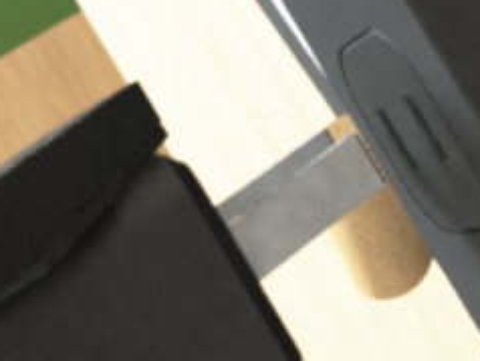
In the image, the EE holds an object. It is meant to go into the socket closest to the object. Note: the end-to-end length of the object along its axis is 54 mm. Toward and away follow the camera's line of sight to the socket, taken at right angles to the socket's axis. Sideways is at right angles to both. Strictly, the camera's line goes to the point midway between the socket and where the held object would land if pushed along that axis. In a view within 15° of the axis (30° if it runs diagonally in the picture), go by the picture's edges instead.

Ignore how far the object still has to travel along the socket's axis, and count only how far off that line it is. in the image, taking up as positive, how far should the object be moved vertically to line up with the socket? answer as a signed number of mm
-2 mm
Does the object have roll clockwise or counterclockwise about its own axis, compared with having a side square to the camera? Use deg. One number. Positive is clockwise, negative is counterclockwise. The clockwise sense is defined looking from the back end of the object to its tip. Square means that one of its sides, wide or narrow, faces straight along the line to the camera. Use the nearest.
11
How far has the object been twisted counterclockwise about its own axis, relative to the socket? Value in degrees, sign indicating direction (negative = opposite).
-8
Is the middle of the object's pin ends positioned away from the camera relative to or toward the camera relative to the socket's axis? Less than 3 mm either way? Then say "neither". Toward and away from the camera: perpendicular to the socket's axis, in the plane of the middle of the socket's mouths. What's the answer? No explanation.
Away
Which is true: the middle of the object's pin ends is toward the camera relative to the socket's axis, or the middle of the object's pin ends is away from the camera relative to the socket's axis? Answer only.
Away
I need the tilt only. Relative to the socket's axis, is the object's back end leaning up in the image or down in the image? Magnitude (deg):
Down, 1 degree
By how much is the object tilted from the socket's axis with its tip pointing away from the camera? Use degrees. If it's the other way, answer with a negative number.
-1
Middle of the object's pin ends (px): [354, 153]
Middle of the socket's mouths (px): [411, 135]
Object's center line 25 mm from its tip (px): [142, 313]
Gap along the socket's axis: 4 mm
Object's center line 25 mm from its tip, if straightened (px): [139, 307]
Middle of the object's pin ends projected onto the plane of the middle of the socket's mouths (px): [389, 128]
